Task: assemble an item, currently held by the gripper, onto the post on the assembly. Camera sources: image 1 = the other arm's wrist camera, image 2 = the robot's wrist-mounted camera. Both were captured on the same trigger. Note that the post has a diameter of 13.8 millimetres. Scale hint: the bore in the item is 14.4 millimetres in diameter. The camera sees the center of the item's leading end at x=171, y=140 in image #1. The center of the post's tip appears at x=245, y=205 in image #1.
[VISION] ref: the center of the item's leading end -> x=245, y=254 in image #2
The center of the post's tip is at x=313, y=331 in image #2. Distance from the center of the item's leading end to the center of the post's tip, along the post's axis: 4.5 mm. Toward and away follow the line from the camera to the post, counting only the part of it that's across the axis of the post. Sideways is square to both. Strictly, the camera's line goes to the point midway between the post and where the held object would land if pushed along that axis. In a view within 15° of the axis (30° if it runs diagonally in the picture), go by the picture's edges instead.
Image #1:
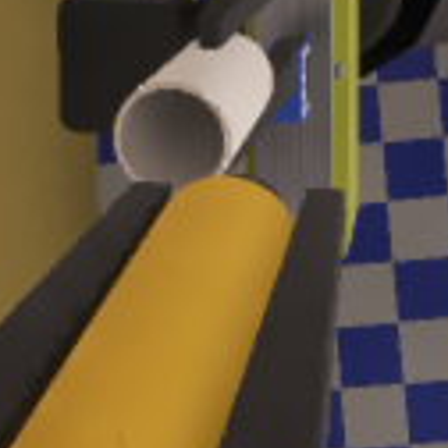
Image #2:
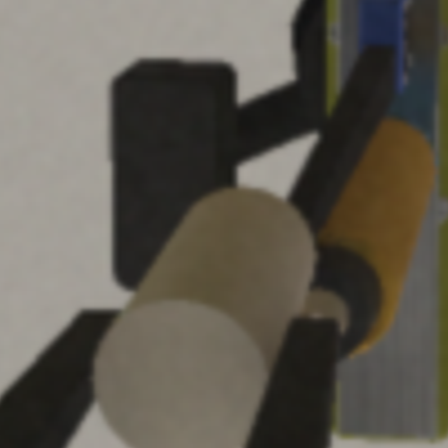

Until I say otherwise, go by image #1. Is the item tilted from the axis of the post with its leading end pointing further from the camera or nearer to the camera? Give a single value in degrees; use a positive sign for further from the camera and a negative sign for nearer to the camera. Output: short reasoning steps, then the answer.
Leading end at x=171, y=140
30 mm back along its center line: x=207, y=98
If it were straight, that would be at x=208, y=91
The difference has a component of 6.9 px further from the camera
At about 6.15 px/mm, that's 6.9 / 6.15 = 1.1 mm
Its back end leans asin(1.1 / 30) = 2° that way, so its leading end points nearer to the camera
Answer: -2
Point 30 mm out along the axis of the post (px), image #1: x=273, y=146
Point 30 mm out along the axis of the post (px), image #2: x=275, y=417
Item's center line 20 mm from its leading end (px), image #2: x=221, y=302
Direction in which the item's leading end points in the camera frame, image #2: [0.01, -0.02, 1.00]
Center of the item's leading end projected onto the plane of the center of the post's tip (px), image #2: x=251, y=244
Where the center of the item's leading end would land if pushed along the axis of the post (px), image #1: x=165, y=149
